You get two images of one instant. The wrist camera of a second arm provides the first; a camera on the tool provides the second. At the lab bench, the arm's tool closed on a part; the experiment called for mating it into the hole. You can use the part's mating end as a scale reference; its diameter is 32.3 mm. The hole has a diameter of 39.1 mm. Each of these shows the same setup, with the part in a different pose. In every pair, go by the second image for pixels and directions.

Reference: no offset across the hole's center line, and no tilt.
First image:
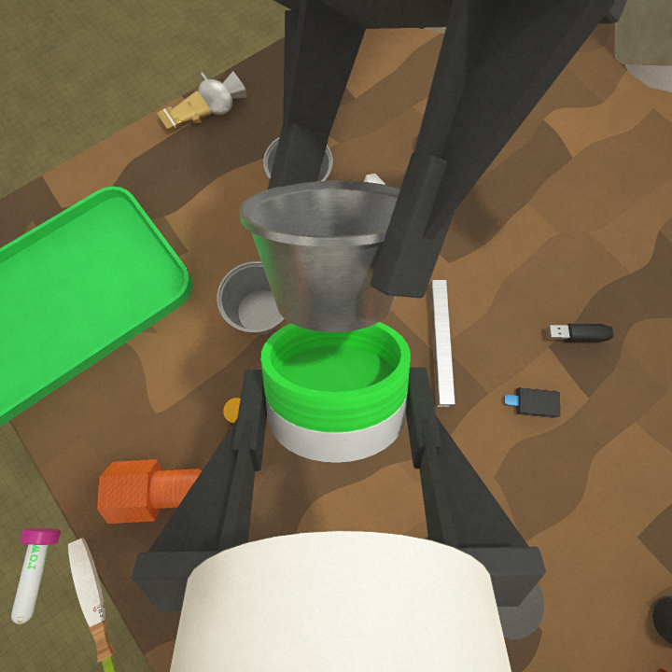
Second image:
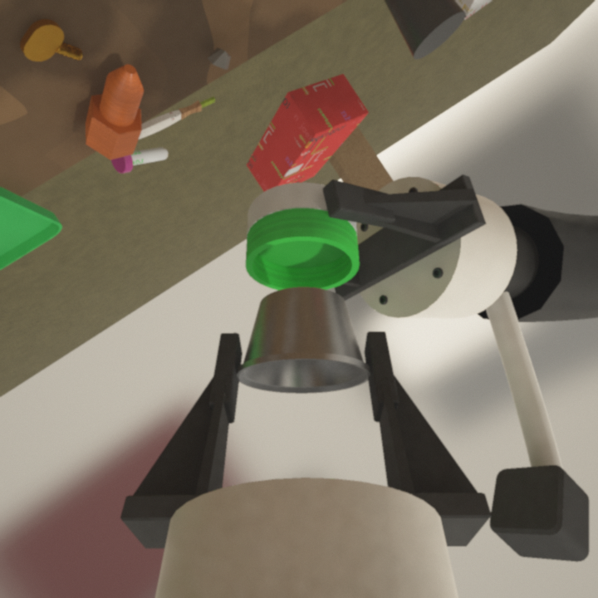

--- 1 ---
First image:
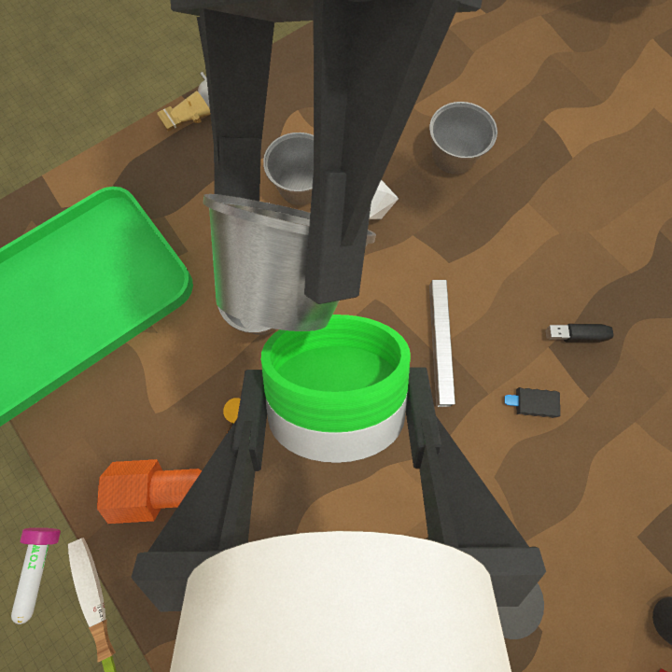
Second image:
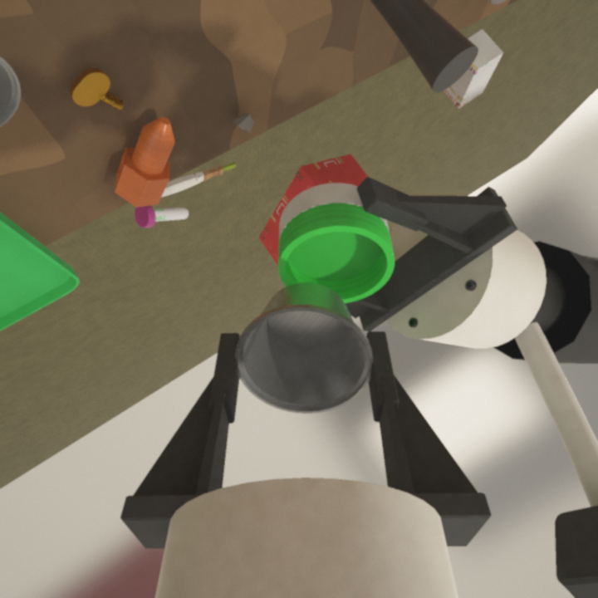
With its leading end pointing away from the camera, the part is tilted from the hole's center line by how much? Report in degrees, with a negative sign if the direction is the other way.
19.7

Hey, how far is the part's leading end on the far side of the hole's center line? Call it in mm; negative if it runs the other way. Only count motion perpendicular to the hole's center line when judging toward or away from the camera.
13.0
